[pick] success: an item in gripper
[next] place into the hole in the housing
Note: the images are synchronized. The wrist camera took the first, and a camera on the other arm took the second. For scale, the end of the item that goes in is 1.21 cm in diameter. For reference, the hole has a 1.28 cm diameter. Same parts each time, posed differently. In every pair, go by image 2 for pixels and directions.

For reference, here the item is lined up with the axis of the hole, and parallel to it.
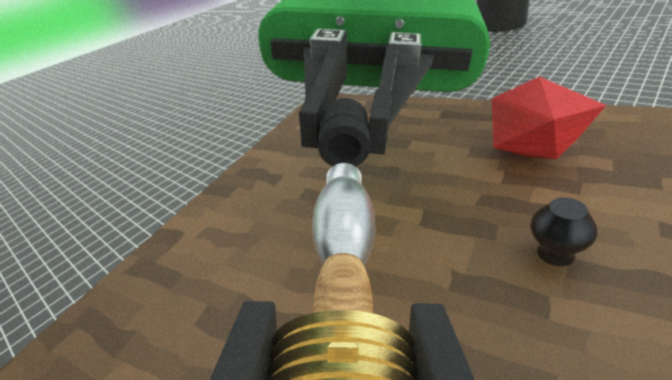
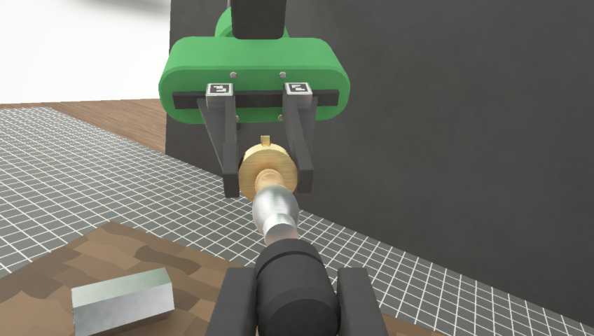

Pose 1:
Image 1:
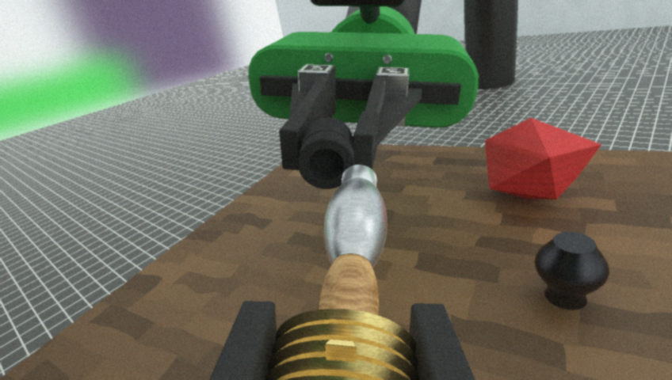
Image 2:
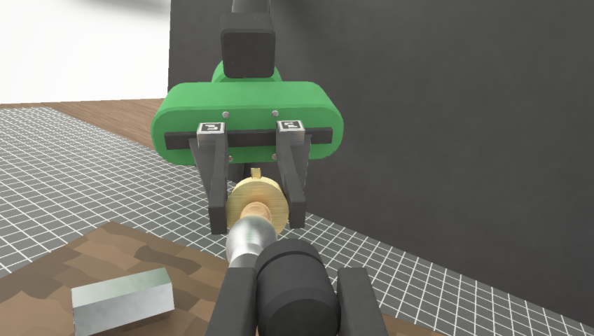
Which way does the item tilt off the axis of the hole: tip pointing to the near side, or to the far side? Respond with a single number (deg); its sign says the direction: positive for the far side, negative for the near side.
-9
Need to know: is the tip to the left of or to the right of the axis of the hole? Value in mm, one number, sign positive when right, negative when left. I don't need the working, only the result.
-12.1
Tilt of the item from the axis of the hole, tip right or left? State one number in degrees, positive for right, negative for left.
-4

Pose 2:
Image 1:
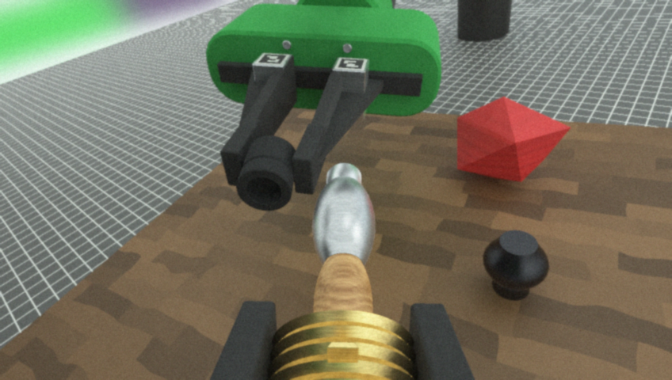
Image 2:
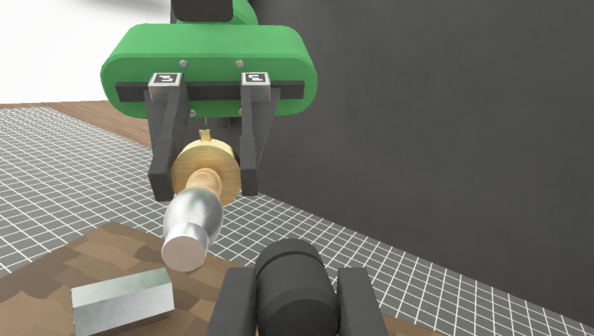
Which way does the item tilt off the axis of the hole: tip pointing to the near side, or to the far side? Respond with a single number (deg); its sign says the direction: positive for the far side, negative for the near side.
0
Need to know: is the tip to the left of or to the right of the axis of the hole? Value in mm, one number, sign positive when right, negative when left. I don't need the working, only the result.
-29.8
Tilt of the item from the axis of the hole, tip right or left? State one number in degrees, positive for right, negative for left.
0
